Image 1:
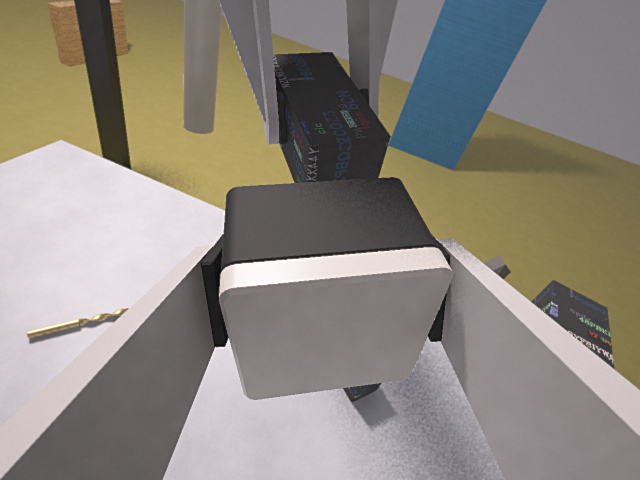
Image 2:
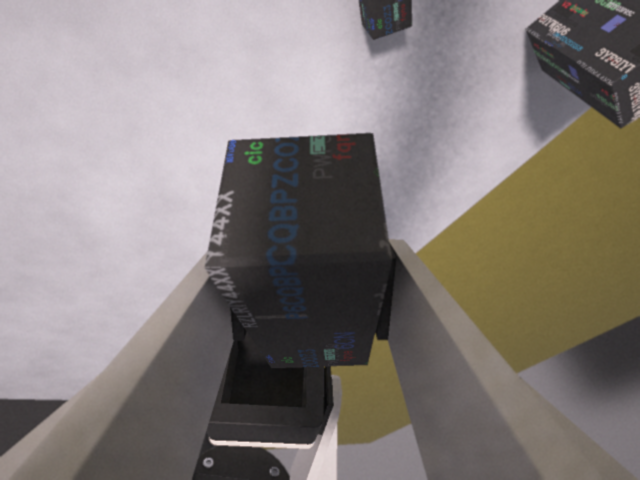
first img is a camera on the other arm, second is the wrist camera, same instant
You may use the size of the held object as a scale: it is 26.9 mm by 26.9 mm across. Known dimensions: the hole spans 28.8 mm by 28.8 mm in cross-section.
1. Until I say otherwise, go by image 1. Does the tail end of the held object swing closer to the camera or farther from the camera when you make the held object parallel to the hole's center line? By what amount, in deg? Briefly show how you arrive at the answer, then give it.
Tip at [346, 176]
50 mm back along its center line: [304, 96]
If it were straight, that would be at [323, 113]
The difference has a component of 22.7 px closer to the camera
At about 2.29 px/mm, that's 22.7 / 2.29 = 9.9 mm
Its tail end leans asin(9.9 / 50) = 11° that way, so its tip points farther from the camera
Final answer: 11 deg farther

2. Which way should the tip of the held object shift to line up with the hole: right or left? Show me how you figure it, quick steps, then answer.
Tip at [346, 176], hole at [315, 246]
Gap along the axis ≈ 32.5 mm
Pushed straight in, it lands at [370, 242]
Its miss has a component of 53.7 px right
Scale that way ≈ 3.76 px/mm
Offset = 53.7 / 3.76 = 14.3 mm
Final answer: Left

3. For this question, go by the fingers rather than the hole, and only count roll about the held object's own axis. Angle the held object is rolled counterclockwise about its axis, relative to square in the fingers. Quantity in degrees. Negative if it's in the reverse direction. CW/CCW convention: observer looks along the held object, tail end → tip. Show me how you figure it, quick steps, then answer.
Across its tip, its midline runs from [310, 181] to [379, 171]
Square in the fingers, that would run from [310, 181] to [379, 171]
So it's rolled about 0°
Final answer: 0

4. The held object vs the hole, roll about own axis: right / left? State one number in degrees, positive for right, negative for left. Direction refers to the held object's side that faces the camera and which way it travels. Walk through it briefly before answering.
Across its tip, its midline runs from [310, 181] to [379, 171]
Matched to the hole, that would run from [310, 182] to [380, 170]
So it's rolled about 2° right
Final answer: 2

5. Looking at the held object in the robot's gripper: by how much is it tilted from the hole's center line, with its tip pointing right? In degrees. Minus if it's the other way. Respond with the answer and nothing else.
7

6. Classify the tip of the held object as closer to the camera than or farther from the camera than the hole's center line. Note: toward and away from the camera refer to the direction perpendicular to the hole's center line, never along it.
Farther

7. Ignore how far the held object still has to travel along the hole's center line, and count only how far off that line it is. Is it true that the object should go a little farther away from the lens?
No
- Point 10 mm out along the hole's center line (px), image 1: [310, 222]
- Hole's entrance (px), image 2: [268, 364]
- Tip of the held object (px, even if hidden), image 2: [318, 321]
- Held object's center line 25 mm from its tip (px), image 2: [313, 285]
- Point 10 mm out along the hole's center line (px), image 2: [268, 352]
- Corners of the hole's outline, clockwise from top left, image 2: [235, 326], [308, 331], [306, 407], [220, 403]
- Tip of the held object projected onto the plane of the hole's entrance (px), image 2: [309, 365]

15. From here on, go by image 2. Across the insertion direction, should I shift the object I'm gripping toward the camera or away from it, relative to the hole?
I should shift it toward the camera.

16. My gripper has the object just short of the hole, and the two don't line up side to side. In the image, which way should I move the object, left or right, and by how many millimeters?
Left, 14.9 mm

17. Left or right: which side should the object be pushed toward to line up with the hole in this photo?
left
